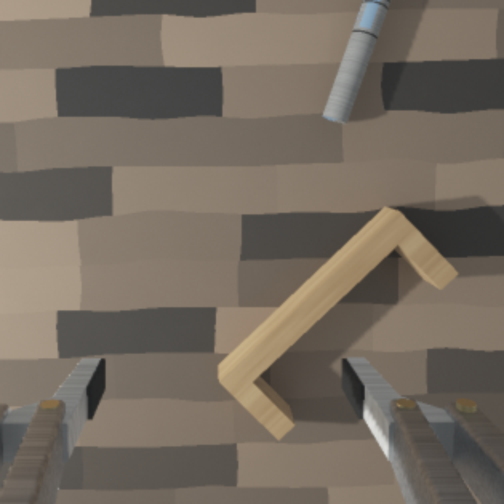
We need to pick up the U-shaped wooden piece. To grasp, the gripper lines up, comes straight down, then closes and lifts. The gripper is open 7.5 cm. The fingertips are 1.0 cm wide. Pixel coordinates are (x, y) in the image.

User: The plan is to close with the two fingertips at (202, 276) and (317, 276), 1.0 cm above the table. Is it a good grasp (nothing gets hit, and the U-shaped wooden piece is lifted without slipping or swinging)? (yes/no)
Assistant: no
